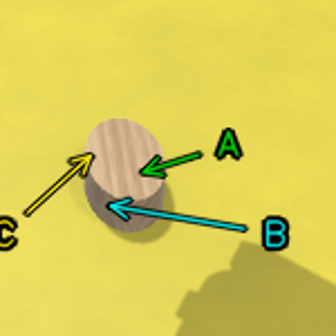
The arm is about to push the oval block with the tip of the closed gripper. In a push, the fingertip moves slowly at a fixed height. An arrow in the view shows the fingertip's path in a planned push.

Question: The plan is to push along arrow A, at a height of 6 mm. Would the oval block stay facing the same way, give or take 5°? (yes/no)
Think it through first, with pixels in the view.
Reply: The push goes from (199, 154) to (143, 171).
In the view, it goes mostly left.
The center of mass is at (124, 174).
The push's line passes through the center of mass.
Pushing left, through the center of mass, slides it with almost no turn.
Answer: yes
